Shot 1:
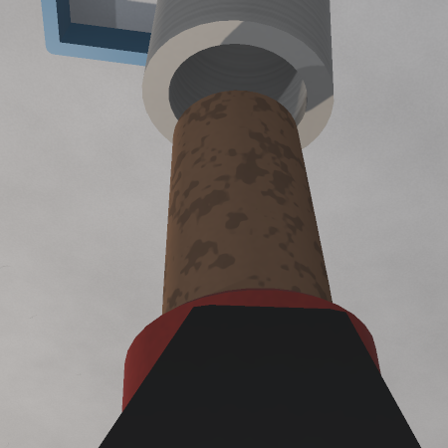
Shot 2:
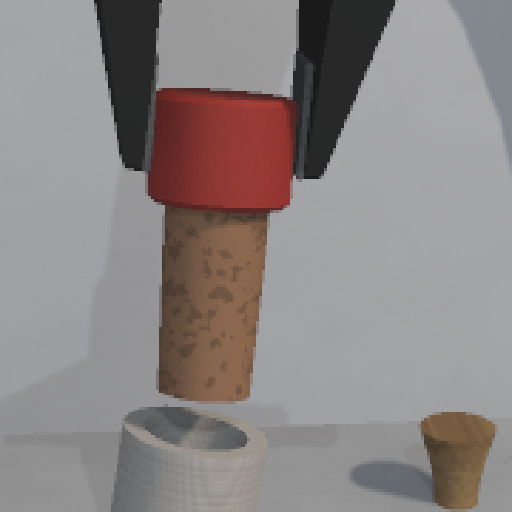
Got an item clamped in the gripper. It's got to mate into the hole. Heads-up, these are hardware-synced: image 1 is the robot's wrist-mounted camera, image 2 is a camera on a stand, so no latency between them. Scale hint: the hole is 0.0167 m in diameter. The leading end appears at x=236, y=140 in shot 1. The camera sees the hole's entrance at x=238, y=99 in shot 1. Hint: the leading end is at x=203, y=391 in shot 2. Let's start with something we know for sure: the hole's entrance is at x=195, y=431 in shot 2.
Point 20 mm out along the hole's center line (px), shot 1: x=229, y=229
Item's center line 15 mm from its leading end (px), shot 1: x=242, y=237
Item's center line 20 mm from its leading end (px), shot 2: x=212, y=265
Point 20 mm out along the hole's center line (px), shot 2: x=214, y=309
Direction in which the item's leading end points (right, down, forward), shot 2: [-0.07, 0.99, 0.11]
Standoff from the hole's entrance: 6.6 mm
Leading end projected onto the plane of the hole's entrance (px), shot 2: x=197, y=431
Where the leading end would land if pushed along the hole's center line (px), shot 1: x=238, y=101
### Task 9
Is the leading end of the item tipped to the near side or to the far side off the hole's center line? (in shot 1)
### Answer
Far side
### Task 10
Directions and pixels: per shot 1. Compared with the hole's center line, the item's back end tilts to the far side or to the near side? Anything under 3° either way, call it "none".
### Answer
Near side
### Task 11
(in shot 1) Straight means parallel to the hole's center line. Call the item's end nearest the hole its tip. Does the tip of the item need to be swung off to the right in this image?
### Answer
Yes.
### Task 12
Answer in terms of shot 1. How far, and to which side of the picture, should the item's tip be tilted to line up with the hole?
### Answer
5° to the right
